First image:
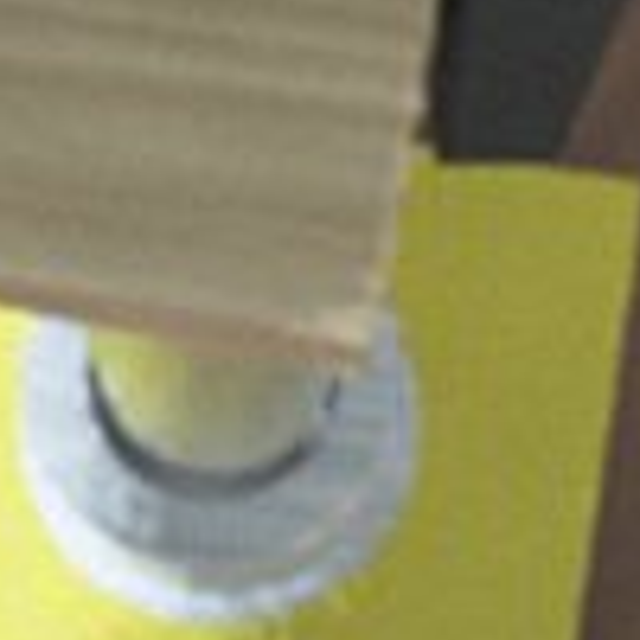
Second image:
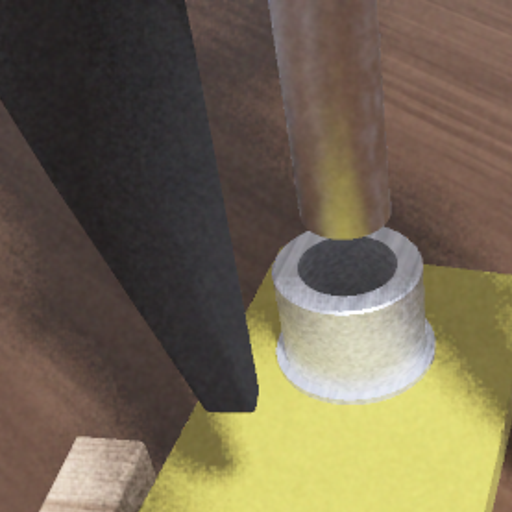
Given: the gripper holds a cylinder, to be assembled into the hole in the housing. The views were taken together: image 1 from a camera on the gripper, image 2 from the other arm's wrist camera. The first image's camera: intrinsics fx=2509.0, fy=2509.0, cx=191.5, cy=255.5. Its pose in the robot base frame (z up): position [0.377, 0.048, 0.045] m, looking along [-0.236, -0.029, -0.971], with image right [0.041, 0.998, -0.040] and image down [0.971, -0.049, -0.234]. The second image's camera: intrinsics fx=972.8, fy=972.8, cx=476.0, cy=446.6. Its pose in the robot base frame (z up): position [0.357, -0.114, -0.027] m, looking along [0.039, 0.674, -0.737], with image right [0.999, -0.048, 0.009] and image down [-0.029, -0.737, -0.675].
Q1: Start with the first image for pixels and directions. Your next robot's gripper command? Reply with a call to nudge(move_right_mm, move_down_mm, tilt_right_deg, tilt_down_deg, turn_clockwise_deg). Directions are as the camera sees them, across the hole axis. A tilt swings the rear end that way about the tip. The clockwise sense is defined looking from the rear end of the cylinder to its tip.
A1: nudge(-0.9, -0.6, 0, 0, 0)
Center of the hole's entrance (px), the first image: [211, 375]
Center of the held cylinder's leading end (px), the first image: [218, 353]
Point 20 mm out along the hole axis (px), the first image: [202, 321]
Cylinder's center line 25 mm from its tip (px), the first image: [204, 275]
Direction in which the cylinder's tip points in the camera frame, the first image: [0.05, 0.23, 0.97]
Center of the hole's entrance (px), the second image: [347, 264]
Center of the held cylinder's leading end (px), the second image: [345, 212]
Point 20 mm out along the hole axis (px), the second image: [338, 175]
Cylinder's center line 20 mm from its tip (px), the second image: [335, 115]
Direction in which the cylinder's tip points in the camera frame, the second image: [-0.01, 0.67, 0.74]
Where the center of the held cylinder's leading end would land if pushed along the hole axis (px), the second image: [350, 262]
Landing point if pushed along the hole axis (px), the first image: [223, 383]
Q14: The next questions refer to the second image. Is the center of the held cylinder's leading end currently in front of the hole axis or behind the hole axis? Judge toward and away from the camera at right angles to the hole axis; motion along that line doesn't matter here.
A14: Behind
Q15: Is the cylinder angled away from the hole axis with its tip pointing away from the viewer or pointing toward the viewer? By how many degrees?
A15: 0°
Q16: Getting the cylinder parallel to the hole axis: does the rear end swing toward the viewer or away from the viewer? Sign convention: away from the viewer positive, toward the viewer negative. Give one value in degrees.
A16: 0
